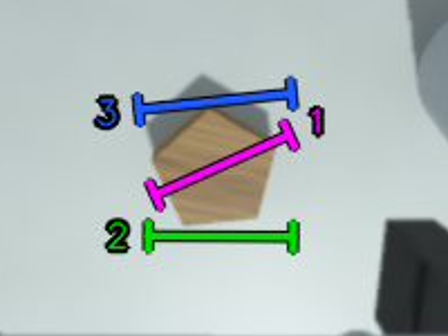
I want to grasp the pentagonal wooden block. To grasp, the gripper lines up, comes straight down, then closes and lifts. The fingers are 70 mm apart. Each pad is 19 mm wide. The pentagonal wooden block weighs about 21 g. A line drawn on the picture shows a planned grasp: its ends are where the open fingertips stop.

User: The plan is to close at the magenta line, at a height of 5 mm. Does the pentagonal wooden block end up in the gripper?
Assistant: Yes
